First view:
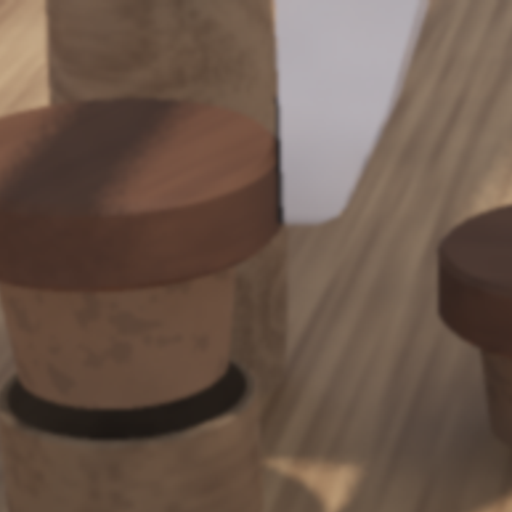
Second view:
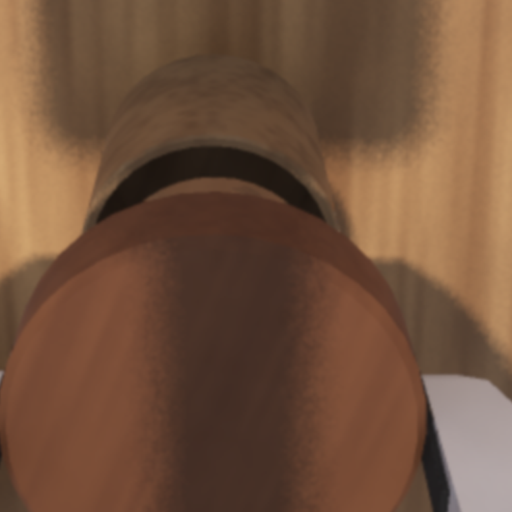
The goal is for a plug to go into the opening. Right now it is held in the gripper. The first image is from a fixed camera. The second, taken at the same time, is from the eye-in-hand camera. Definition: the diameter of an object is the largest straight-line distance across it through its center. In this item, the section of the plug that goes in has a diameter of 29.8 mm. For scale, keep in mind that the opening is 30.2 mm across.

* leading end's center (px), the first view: [123, 365]
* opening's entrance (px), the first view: [126, 389]
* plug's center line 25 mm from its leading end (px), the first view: [108, 172]
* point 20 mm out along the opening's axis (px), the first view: [114, 237]
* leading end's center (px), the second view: [214, 275]
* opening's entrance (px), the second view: [211, 256]
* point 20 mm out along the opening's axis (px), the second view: [209, 356]
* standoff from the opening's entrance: 2.9 mm
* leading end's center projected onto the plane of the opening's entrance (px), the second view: [214, 262]
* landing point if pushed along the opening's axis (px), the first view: [125, 386]

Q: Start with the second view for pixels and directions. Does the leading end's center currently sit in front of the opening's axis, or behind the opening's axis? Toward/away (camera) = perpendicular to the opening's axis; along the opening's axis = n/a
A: behind

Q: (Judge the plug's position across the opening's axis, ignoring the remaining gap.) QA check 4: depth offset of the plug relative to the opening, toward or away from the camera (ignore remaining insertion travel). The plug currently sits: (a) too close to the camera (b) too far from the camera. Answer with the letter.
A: b
